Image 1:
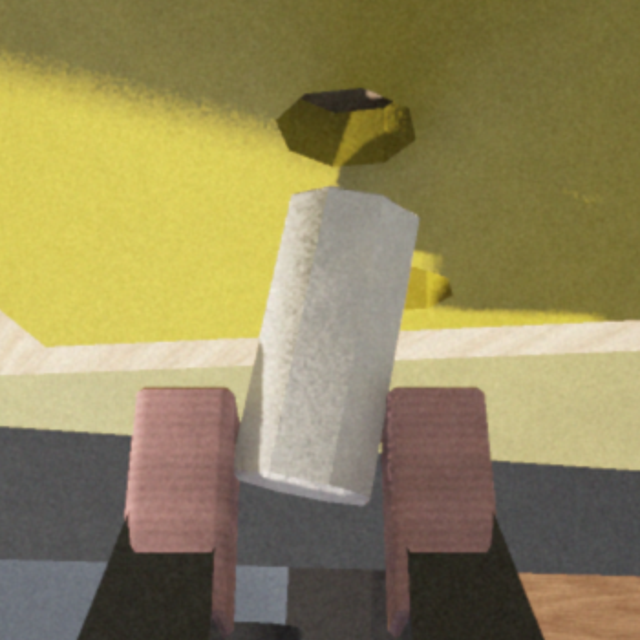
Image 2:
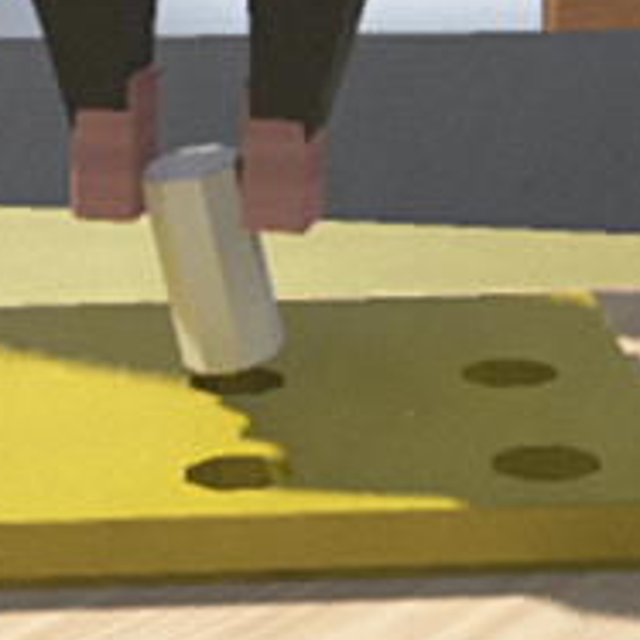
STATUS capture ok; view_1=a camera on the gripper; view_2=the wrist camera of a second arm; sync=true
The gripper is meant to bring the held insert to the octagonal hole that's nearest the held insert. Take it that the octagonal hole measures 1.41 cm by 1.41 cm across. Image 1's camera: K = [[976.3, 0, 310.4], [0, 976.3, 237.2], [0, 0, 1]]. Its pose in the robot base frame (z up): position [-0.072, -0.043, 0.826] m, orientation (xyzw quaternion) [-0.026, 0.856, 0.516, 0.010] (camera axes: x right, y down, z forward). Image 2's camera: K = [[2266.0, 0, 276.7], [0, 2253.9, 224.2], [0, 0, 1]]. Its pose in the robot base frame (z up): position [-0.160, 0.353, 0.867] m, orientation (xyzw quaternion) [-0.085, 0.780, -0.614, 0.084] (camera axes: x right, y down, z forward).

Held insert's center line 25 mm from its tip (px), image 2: (197, 194)
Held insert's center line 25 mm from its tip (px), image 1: (309, 441)
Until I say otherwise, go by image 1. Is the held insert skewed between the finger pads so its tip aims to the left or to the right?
Right
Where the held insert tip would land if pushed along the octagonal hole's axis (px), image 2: (236, 395)
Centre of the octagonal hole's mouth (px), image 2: (237, 381)
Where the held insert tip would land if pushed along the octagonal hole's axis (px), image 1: (356, 164)
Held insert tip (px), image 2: (234, 353)
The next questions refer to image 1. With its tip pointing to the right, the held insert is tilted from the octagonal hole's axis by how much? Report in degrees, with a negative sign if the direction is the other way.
9
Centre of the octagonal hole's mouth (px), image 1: (346, 130)
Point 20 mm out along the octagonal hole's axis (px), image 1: (340, 303)
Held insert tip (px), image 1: (355, 212)
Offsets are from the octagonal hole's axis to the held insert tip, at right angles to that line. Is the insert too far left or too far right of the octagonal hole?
right
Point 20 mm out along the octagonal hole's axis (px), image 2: (233, 250)
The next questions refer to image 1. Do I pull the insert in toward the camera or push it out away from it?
Pull it in toward the camera, 6.7 mm.
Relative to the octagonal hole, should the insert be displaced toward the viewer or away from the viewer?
Toward the viewer
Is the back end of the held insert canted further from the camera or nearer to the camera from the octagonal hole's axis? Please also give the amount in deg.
Further, 8°
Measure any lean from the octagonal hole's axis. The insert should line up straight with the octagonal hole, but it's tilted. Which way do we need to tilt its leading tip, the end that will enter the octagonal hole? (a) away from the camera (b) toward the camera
a
